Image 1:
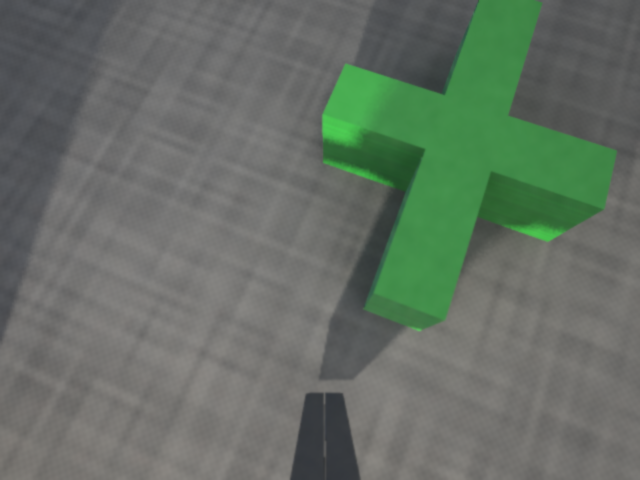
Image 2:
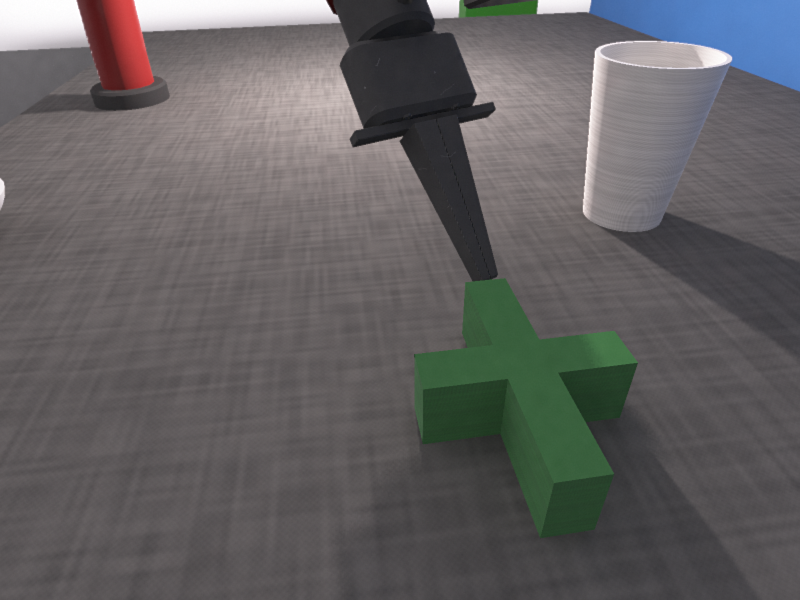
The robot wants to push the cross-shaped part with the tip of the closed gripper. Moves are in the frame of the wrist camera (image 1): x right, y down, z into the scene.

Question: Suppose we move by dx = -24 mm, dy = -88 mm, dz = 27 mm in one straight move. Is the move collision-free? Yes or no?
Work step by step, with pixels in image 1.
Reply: Path of the gripper's tip: (324, 402) to (261, 149)
Height above the table: 9 mm to 9 mm
Nothing is in the way.
Answer: Yes

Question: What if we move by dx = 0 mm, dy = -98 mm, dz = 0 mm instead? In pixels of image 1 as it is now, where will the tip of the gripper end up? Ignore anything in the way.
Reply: (324, 99)

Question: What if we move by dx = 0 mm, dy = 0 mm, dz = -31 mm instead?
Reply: (325, 448)

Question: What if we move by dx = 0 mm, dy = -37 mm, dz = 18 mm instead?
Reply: (324, 283)
